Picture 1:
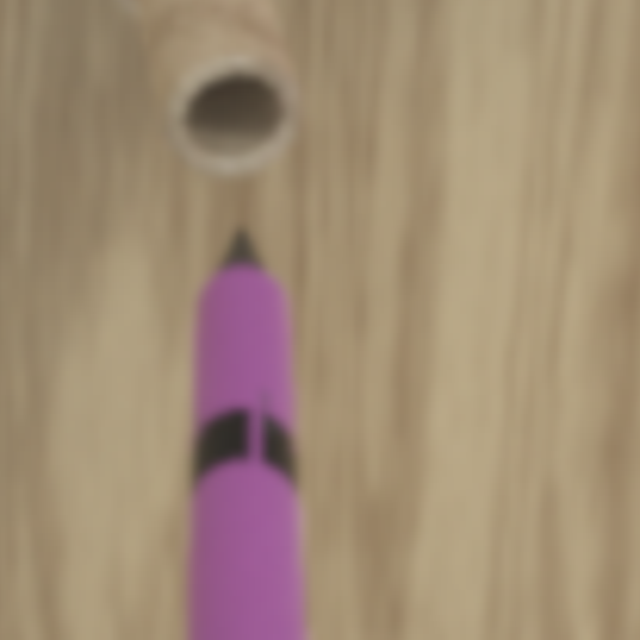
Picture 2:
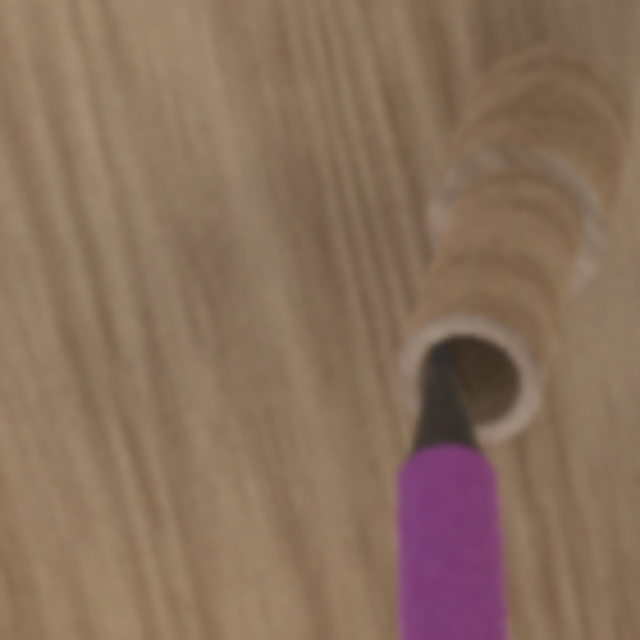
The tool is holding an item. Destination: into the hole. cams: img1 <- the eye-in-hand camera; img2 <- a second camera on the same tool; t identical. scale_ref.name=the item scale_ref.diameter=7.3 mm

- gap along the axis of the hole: 6.0 mm
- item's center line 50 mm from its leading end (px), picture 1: (244, 548)
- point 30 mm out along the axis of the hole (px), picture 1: (296, 352)
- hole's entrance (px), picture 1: (234, 118)
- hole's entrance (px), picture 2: (468, 382)
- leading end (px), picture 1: (241, 232)

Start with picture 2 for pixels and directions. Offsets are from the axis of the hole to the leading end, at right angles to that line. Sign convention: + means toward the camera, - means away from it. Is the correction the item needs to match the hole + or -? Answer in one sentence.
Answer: The correction is -.

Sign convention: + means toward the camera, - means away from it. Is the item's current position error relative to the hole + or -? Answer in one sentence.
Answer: The error is +.

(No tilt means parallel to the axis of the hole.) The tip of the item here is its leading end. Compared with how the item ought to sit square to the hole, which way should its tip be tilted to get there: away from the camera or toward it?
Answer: Away from the camera

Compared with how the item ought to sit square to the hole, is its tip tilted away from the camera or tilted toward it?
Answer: Toward it
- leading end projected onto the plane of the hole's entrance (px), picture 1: (230, 189)
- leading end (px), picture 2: (440, 343)

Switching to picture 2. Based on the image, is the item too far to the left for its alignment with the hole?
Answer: Yes

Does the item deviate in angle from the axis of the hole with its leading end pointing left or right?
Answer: left
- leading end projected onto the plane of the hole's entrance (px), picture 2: (453, 305)

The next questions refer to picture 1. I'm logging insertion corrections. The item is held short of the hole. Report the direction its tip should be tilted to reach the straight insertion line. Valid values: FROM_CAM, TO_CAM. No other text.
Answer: TO_CAM

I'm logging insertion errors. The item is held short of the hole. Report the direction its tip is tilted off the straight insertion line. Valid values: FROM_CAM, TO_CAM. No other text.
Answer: FROM_CAM
